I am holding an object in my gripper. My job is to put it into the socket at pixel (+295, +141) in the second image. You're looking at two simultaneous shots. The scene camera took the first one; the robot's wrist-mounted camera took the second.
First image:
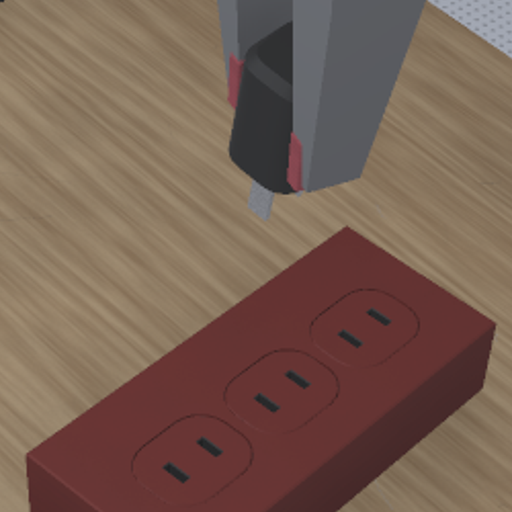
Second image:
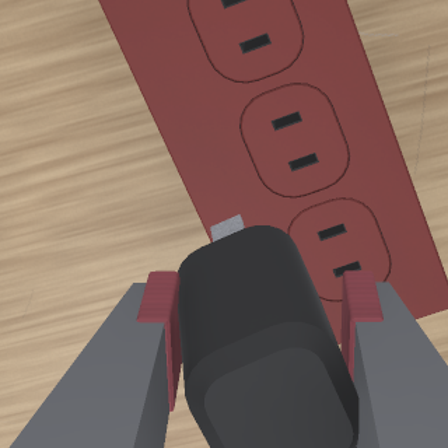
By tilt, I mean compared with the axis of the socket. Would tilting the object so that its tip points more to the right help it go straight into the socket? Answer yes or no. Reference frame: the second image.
yes
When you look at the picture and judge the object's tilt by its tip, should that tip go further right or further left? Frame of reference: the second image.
The tip should go further right.
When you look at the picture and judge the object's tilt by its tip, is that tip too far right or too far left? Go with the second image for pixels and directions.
The tip is too far left.
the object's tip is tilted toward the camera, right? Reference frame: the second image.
no
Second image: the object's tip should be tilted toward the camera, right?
yes
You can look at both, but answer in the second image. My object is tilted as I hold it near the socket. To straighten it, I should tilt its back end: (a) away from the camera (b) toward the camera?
a
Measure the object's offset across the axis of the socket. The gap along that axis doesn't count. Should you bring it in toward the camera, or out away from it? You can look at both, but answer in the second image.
Out away from it
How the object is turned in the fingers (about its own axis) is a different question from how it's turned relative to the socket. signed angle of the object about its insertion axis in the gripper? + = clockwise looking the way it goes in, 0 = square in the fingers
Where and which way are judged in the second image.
-22°
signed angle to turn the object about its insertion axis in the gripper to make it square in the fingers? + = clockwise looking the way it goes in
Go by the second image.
+22°
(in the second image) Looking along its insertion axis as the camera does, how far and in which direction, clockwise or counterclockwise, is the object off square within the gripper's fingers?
It's 22° counterclockwise off square in the fingers.
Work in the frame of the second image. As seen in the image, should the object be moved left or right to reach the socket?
Right
